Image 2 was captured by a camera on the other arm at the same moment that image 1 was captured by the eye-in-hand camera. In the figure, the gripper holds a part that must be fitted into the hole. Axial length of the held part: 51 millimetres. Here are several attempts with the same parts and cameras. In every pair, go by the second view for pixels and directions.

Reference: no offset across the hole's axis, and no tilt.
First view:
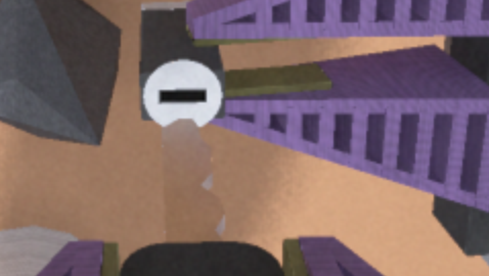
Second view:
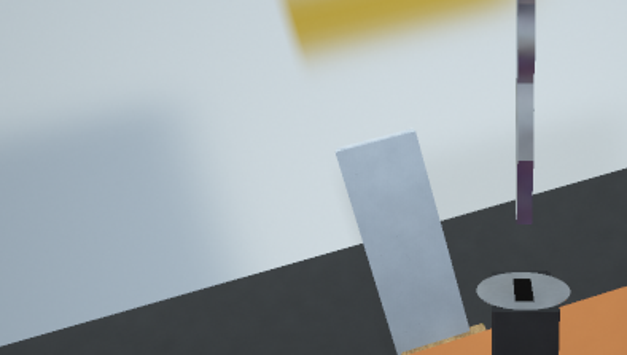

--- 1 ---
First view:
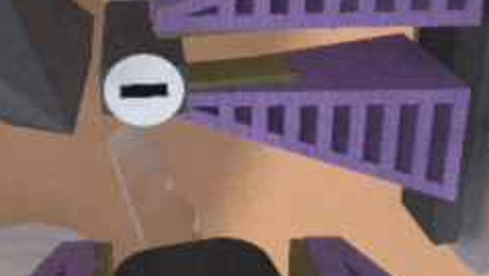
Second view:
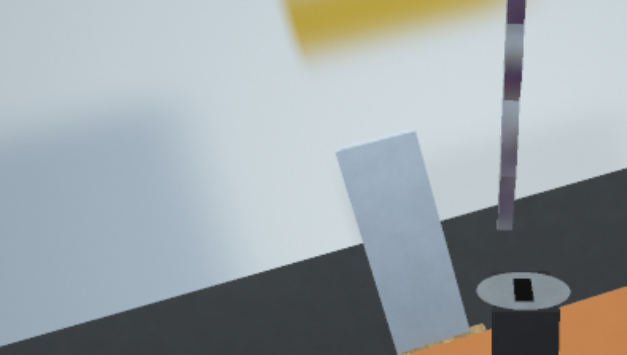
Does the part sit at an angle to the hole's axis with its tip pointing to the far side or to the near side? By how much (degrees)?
Far side, 12°
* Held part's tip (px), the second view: (504, 226)
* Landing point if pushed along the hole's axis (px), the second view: (504, 282)
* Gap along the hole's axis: 9 mm

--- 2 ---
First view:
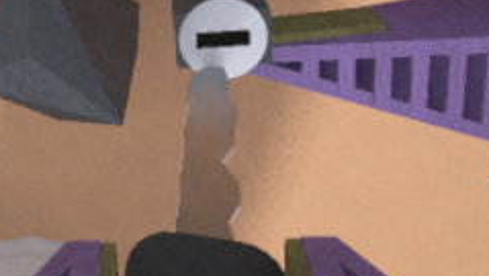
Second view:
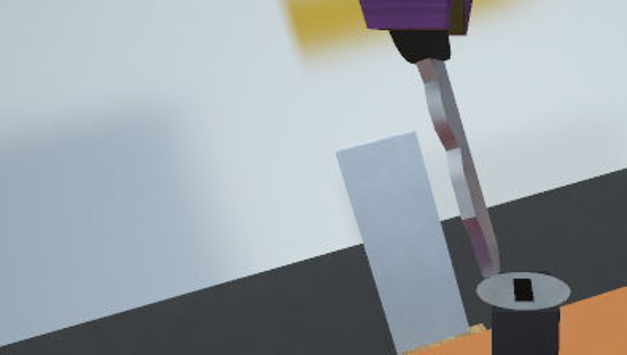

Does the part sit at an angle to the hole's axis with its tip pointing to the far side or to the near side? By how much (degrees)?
Near side, 7°
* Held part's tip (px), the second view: (492, 274)
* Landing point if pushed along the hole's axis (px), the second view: (492, 285)
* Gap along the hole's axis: 2 mm
